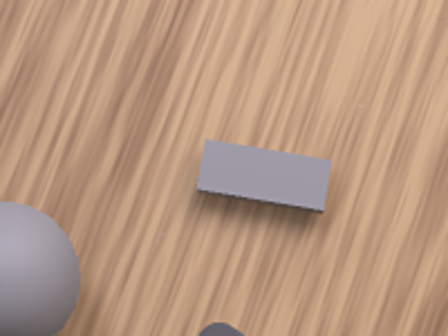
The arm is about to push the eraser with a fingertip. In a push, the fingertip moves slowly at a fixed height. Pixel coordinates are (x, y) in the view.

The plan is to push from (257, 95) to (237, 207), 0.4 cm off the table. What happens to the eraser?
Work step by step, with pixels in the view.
In the view, it goes mostly down.
The center of mass is at (264, 176).
The push's line passes left of the center of mass.
Pushing down, left of the center of mass, turns it counterclockwise.
Answer: It slides, and turns counterclockwise by about 55° (seen from above).
